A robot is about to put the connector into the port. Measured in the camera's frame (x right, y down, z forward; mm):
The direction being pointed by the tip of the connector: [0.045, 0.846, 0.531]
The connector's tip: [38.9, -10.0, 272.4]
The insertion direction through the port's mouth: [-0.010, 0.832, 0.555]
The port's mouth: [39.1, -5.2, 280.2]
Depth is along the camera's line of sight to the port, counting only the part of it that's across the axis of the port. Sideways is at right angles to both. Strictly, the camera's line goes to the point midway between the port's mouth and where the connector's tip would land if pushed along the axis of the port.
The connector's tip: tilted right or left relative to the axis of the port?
right

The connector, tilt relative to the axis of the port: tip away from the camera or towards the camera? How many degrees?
1 deg towards

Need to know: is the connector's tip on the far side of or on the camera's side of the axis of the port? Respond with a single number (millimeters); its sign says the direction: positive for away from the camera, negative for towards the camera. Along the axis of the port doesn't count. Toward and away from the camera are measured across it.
-3.9
